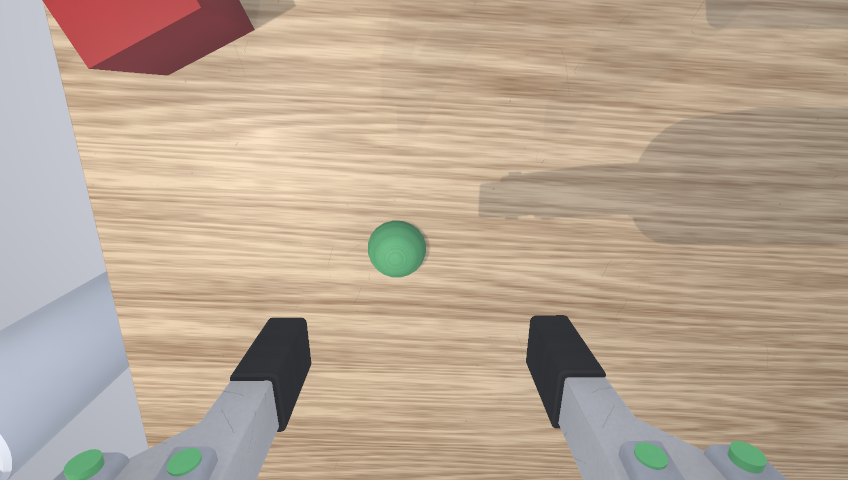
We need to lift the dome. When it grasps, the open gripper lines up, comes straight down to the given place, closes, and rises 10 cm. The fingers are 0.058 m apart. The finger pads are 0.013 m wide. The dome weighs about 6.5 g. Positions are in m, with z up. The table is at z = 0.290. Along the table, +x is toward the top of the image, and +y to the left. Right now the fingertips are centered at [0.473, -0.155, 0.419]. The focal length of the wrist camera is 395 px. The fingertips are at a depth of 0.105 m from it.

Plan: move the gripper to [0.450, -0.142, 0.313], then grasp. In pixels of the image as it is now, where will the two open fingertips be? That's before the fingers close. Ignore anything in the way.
[340, 264] and [448, 263]

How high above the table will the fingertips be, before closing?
0.023 m

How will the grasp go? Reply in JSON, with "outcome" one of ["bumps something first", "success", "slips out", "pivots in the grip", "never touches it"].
{"outcome": "never touches it"}
